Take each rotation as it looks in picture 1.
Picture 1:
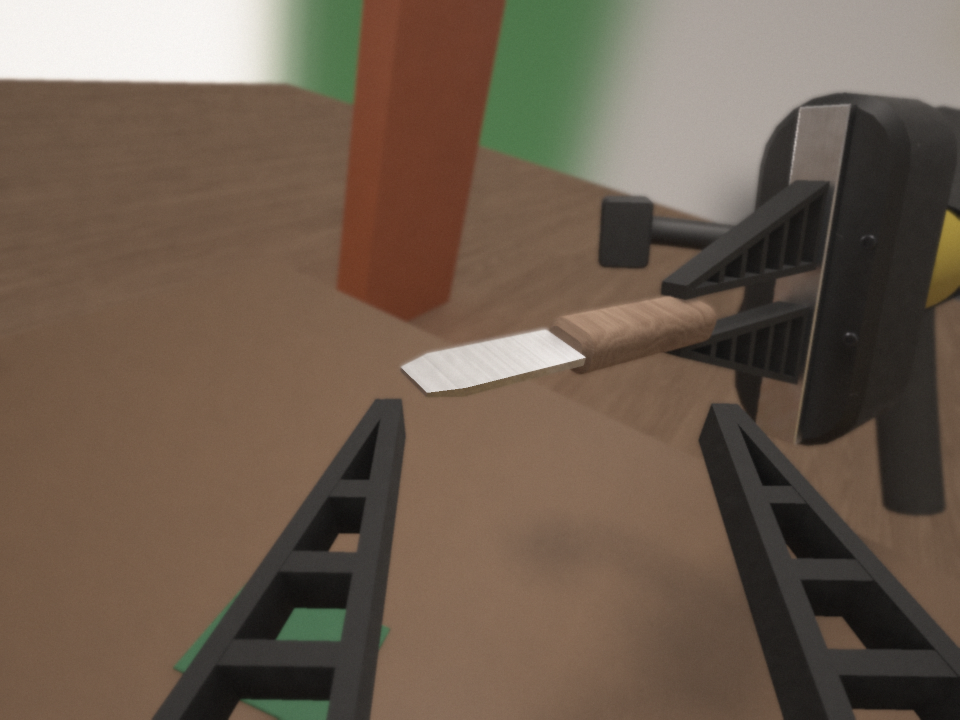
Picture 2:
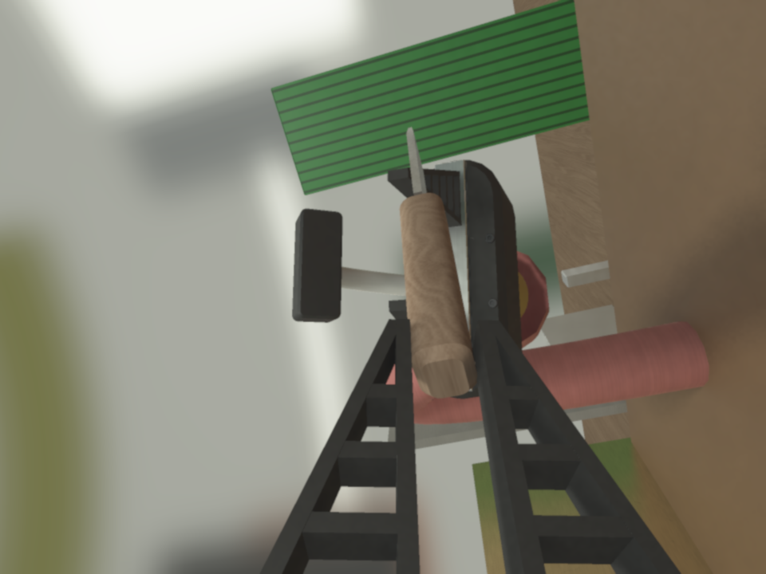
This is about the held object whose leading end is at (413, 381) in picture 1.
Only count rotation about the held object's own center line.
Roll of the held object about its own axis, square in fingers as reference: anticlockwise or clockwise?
Clockwise

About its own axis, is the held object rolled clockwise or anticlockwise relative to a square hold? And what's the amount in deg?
Clockwise, 15.9°
